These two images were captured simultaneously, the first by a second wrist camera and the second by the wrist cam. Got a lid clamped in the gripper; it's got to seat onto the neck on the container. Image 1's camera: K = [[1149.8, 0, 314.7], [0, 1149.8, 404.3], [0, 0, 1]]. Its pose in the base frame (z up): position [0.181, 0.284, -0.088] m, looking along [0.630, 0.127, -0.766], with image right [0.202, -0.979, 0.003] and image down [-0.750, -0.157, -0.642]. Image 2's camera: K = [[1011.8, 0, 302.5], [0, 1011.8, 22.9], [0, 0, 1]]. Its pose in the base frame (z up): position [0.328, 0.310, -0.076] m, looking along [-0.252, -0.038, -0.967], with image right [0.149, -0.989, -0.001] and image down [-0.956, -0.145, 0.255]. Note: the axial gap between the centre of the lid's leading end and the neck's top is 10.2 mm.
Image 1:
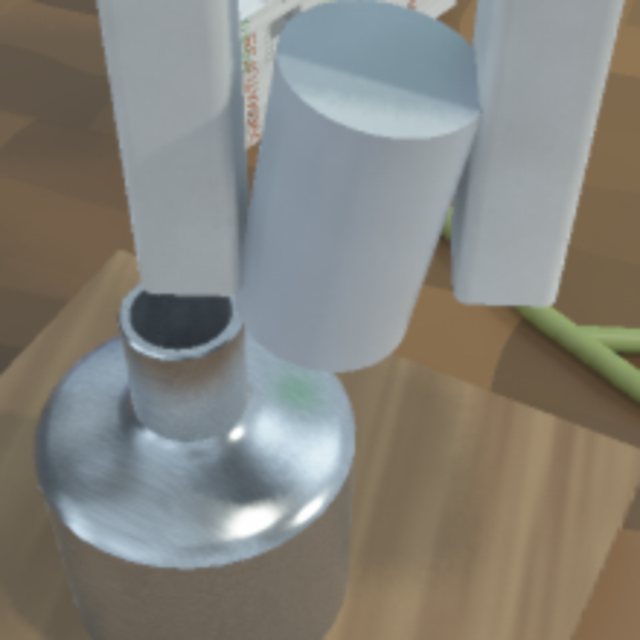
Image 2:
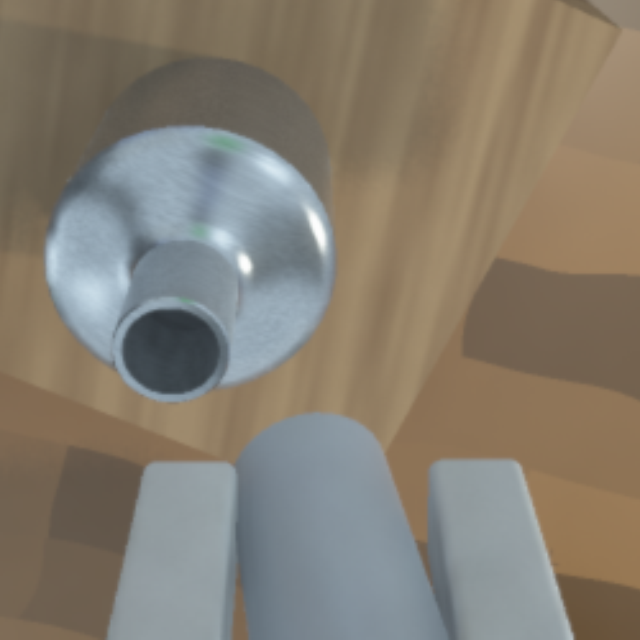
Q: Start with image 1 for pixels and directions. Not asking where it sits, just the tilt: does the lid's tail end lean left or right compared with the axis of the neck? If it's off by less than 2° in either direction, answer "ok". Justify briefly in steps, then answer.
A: Leading end at (321, 305)
20 mm back along its center line: (364, 140)
If it were straight, that would be at (323, 130)
The difference has a component of 39.6 px right
At about 12.33 px/mm, that's 39.6 / 12.33 = 3.2 mm
Its tail end leans asin(3.2 / 20) = 9° that way, so its leading end points left
Answer: Right
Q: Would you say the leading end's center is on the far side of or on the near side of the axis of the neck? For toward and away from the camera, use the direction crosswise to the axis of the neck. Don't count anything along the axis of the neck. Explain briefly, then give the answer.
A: Image 1: leading end at (321, 305), neck at (181, 311)
Image 2: leading end at (308, 478), neck at (170, 351)
Let g be the gap along the axis, d the offset away from image 1's camera, and s the offset to the right in image 1
s ≈ 14.1 mm
In image 1 it looks -0.8 mm out along the axis: 0.71 g + 0.71 d - 0.06 s = -0.8
In image 2 it looks 9.5 mm out along the axis: 0.55 g - 0.78 d - 0.29 s = 9.5
Solving: g = 10.3 mm, d = -10.2 mm
Answer: Near side
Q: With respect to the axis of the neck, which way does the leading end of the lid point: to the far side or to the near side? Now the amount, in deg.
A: 4° to the far side
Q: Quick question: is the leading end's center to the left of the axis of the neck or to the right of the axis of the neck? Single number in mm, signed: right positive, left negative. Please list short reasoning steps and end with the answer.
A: Leading end at (321, 305), neck at (181, 311)
Gap along the axis ≈ 10.2 mm
Pushed straight on, it lands at (321, 376)
Its miss has a component of 135.9 px right
Scale that way ≈ 9.67 px/mm
Offset = 135.9 / 9.67 = 14.1 mm
Answer: +14.1
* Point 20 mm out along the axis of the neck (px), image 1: (162, 160)
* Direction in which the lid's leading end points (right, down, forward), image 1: [-0.17, 0.59, 0.79]
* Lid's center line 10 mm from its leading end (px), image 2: (326, 553)
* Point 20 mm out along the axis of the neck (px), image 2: (143, 475)
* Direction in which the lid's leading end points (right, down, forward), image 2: [-0.17, -0.29, 0.94]
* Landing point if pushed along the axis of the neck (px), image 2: (307, 416)
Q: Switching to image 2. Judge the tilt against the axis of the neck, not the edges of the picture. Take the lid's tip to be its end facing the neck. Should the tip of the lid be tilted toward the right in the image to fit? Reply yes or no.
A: yes
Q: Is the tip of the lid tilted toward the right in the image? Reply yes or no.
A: no
